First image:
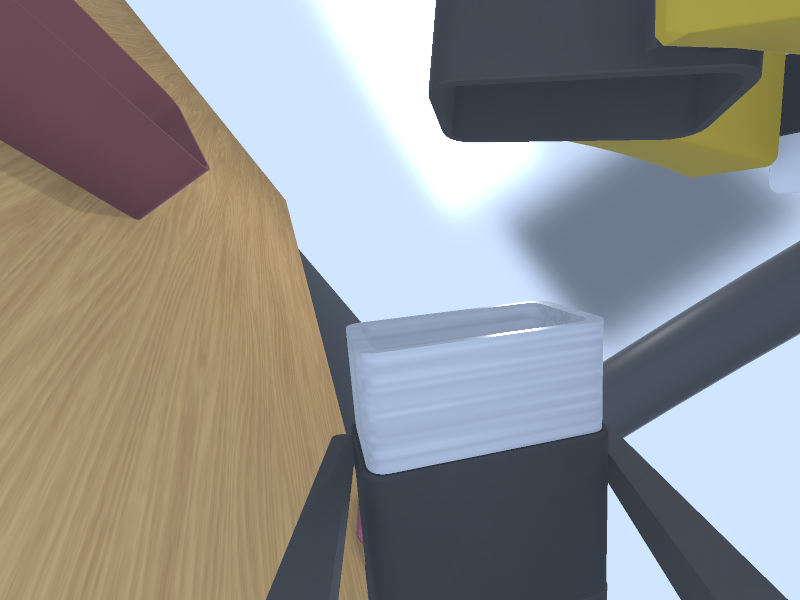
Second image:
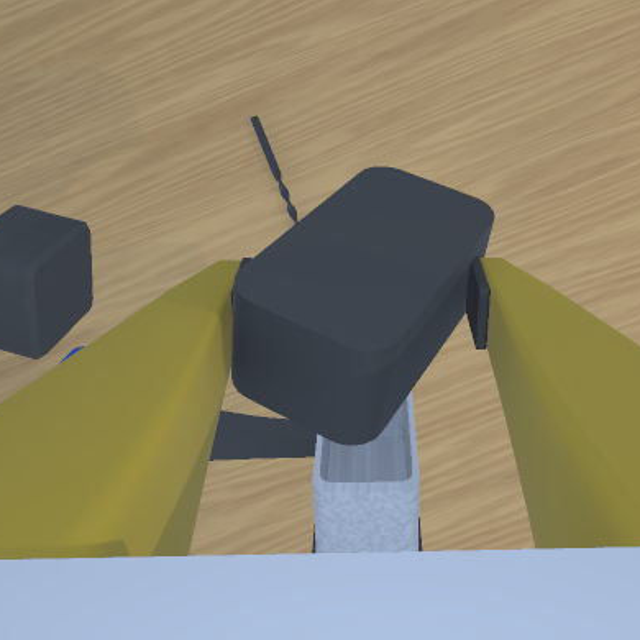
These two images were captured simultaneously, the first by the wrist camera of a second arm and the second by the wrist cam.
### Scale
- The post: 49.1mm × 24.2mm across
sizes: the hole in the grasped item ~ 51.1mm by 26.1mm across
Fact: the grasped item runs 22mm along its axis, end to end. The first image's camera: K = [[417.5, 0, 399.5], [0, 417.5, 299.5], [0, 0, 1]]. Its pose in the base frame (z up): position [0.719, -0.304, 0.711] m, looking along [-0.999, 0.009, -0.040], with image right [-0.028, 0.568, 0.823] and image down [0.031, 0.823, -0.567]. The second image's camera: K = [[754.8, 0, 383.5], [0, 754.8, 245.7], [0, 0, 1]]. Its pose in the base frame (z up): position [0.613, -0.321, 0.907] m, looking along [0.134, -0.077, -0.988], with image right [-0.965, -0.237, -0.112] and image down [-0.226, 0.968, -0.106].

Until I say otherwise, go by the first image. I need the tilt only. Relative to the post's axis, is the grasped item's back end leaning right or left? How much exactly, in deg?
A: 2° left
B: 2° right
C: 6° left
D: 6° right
D
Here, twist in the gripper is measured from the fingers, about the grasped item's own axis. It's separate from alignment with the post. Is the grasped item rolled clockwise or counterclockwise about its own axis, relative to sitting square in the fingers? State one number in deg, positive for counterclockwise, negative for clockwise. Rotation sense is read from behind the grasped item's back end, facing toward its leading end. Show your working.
Across its leading end, its midline runs from (436, 117) to (730, 108)
Square in the fingers, that would run from (441, 86) to (680, 137)
So it's rolled about 29° clockwise
Final answer: -29
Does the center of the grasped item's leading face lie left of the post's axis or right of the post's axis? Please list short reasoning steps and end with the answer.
Leading end at (570, 113), post at (467, 322)
Gap along the axis ≈ 40.3 mm
Pushed straight on, it lands at (571, 308)
Its miss has a component of 103.9 px right
Scale that way ≈ 4.88 px/mm
Offset = 103.9 / 4.88 = 21.3 mm
Final answer: Right
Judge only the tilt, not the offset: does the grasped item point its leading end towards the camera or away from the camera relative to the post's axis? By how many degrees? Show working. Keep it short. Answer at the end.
If it were straight, the grasped item would be seen about 101° from end-on
It's seen about 114° from end-on
Its back end leans 114 - 101 = 13° away from the camera, so its leading end points towards the camera
Final answer: Towards, 13°
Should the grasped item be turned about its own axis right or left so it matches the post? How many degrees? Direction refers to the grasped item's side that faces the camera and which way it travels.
Right, 27°
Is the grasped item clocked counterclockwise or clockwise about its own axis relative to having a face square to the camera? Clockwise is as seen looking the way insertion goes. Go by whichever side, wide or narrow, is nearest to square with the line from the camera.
Counterclockwise
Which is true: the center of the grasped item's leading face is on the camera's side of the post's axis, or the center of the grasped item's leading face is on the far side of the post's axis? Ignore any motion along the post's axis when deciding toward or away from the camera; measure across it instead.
Far side
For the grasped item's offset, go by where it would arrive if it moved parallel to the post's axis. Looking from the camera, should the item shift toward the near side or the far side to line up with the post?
Near side
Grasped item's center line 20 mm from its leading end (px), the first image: (579, 13)
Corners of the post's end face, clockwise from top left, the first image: (344, 324), (542, 299), (611, 319), (356, 355)
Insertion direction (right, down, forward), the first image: [0.08, 0.98, 0.18]
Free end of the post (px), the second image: (366, 422)
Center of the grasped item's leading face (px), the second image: (363, 332)
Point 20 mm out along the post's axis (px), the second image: (365, 354)
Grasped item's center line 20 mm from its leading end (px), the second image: (376, 251)
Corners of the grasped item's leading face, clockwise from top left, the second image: (216, 383), (362, 242), (481, 291), (363, 459)
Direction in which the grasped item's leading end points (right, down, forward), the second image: [-0.13, 0.81, 0.57]
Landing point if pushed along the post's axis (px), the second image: (365, 489)
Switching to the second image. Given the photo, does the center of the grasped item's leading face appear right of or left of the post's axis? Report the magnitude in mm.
Left, 0.4 mm
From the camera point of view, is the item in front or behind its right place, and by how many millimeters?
In front, 24.1 mm
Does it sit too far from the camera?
No.
